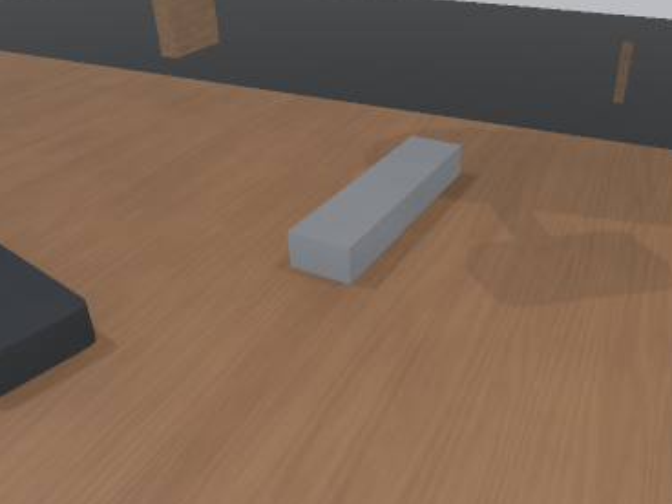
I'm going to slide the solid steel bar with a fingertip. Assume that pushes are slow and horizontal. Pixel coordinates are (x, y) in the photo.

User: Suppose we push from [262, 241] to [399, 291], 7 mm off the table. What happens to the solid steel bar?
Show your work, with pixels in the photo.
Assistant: In the photo, it goes mostly right.
The center of mass is at [386, 198]. Projected to the push's height, it's at [386, 204].
The push's line passes below the center of mass.
Pushing right, below the center of mass, turns it counterclockwise.
Answer: It slides, and turns counterclockwise by about 40° (seen from above).
